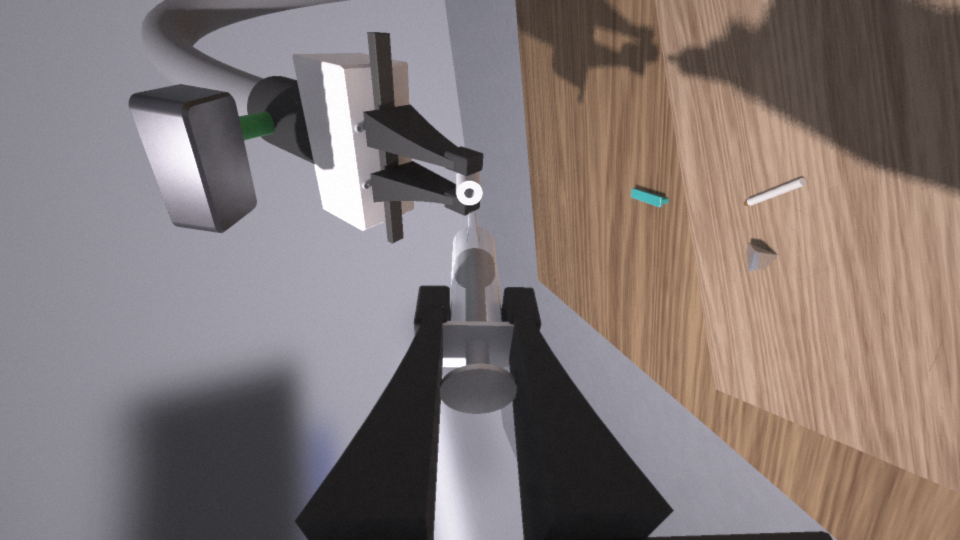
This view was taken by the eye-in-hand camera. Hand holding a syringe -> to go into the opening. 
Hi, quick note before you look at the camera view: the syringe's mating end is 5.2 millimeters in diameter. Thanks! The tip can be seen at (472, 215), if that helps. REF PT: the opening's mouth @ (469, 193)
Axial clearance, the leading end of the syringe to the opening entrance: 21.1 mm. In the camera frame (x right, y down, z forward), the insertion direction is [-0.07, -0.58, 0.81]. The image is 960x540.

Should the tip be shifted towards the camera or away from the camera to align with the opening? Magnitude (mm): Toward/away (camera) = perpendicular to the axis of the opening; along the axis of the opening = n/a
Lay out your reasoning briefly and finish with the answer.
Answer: Tip at (472, 215), opening at (469, 193)
Gap along the axis ≈ 21.1 mm
Pushed straight in, it lands at (471, 196)
Its miss has a component of 3.1 px away from the camera
Scale that way ≈ 1.83 px/mm
Offset = 3.1 / 1.83 = 1.7 mm
Answer: towards, 1.7 mm
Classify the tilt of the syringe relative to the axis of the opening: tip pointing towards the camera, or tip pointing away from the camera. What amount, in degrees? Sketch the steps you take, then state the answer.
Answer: Tip at (472, 215)
50 mm back along its center line: (475, 285)
If it were straight, that would be at (478, 281)
The difference has a component of 3.8 px away from the camera
At about 2.23 px/mm, that's 3.8 / 2.23 = 1.7 mm
Its rear end leans asin(1.7 / 50) = 2° that way, so its tip points towards the camera
Answer: towards, 2°
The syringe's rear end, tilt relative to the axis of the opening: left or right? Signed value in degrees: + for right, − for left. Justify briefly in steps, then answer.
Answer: Tip at (472, 215)
50 mm back along its center line: (475, 285)
If it were straight, that would be at (478, 281)
The difference has a component of 3.8 px left
At about 2.84 px/mm, that's 3.8 / 2.84 = 1.3 mm
Its rear end leans asin(1.3 / 50) = 1° that way, so its tip points right
Answer: -1
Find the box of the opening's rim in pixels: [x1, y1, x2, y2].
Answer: [464, 188, 474, 198]
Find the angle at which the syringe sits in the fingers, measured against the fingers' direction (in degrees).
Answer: 0°
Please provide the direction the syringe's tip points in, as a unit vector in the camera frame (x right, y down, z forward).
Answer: [-0.04, -0.61, 0.79]
